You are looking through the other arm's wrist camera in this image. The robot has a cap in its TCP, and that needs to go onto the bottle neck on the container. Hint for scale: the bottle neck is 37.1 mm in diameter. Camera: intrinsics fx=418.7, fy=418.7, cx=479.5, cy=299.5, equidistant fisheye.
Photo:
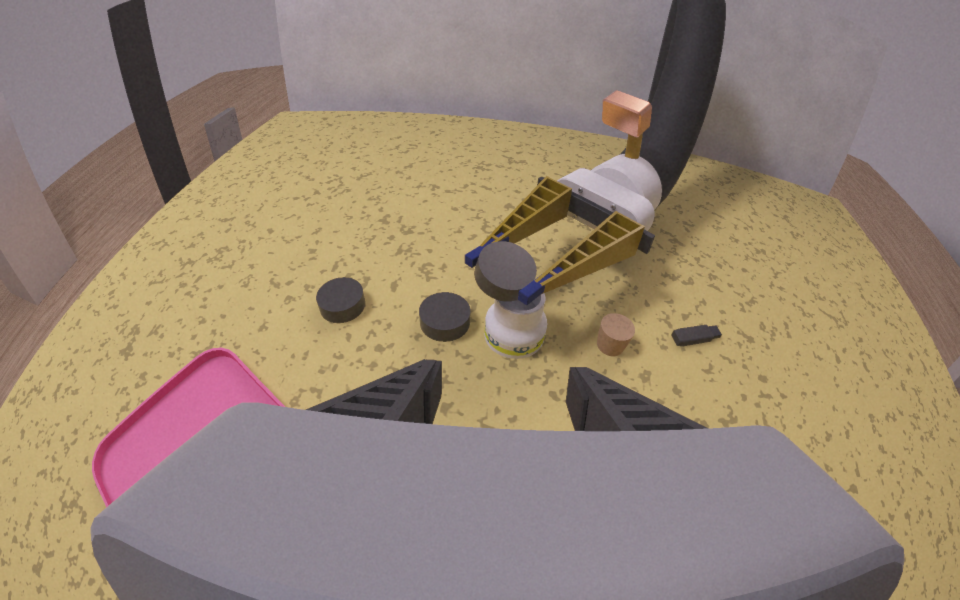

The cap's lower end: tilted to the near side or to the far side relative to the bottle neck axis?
Far side

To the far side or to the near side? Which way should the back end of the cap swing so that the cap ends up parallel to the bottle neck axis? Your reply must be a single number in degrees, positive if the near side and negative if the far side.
-10

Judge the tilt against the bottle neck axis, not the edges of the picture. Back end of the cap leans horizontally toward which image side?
Right

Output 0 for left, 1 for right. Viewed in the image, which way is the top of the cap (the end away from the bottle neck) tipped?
1

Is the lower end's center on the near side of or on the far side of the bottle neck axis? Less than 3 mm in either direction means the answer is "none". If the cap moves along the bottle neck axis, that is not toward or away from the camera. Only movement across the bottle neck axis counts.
none

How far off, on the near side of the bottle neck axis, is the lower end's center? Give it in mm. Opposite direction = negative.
-1

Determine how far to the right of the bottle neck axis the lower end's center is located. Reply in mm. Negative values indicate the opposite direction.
-15
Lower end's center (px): [502, 277]
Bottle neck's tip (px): [520, 295]
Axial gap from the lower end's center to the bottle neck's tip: 14 mm
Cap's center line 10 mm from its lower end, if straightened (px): [503, 266]
